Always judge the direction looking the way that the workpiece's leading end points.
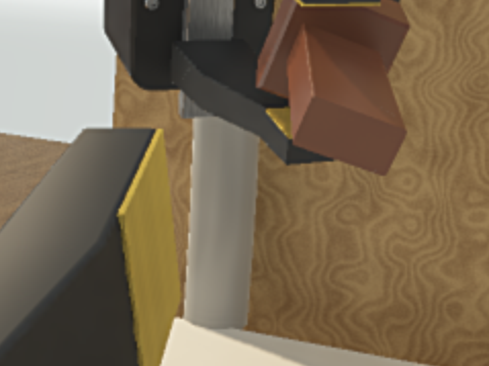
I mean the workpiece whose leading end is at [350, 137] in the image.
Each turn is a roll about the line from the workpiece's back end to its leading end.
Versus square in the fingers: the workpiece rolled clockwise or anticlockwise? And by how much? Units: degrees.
anticlockwise, 16°

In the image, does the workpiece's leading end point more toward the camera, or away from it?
toward
